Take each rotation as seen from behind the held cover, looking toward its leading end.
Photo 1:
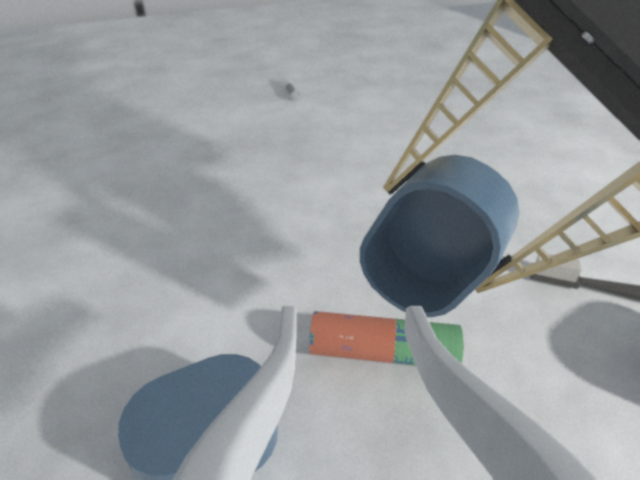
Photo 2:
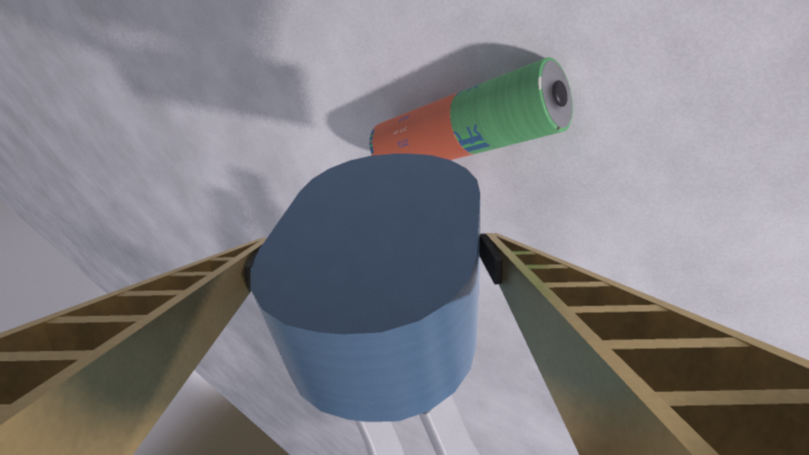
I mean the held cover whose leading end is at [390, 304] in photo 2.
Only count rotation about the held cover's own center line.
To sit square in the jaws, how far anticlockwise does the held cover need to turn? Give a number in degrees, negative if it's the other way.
+10.8
